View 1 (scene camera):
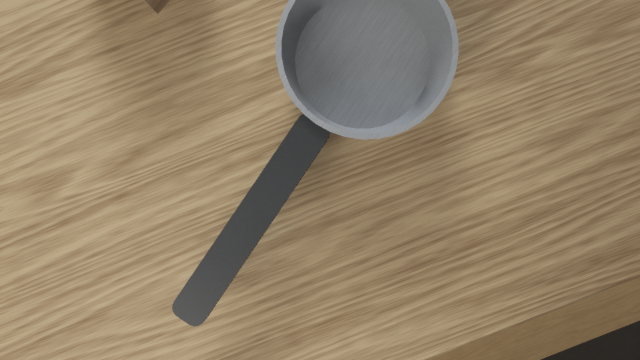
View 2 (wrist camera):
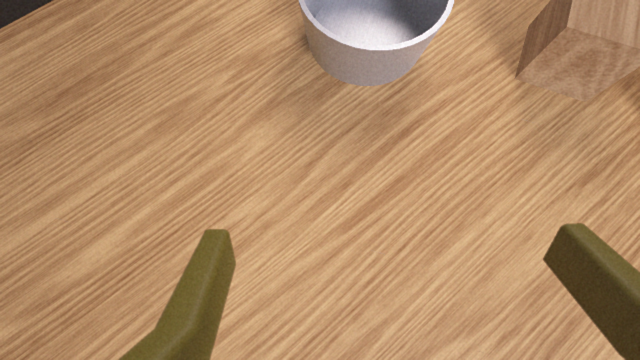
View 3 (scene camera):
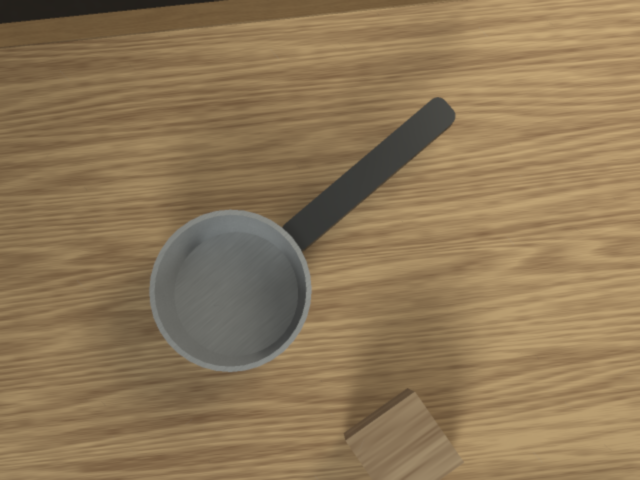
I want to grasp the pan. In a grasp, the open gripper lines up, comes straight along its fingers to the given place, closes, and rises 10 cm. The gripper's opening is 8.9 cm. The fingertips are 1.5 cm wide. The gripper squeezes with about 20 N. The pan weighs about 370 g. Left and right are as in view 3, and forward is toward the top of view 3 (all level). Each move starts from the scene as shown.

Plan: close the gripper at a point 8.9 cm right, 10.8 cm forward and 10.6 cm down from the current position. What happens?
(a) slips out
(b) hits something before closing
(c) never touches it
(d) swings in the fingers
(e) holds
a

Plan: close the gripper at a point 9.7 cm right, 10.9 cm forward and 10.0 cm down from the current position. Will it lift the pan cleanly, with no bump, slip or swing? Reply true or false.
false

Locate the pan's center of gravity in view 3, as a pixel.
(248, 280)
